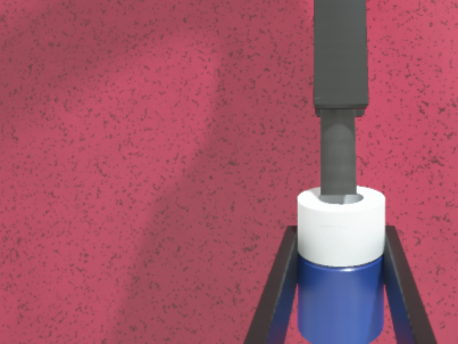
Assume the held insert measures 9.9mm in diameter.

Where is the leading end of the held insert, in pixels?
[338, 194]

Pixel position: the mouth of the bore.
[341, 197]

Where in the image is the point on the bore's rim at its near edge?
[341, 204]

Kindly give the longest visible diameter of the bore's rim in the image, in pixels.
46 px

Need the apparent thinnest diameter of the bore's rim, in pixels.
14 px

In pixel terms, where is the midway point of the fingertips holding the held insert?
[340, 112]

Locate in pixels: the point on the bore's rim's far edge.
[341, 190]

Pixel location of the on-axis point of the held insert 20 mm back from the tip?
[337, 121]

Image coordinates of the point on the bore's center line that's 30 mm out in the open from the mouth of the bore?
[341, 88]

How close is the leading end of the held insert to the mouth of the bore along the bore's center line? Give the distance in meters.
0.001 m

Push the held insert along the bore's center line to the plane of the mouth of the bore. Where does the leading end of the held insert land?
[338, 200]

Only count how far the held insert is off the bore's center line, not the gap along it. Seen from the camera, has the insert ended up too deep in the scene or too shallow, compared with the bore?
Too shallow

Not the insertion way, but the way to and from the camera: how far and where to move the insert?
2 mm farther from the camera

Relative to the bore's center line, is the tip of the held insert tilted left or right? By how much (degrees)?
right, 0.9°

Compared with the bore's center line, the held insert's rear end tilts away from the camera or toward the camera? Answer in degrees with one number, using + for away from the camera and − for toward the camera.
15.5

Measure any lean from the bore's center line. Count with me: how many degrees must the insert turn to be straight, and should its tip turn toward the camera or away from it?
15.5 degrees, away from the camera.
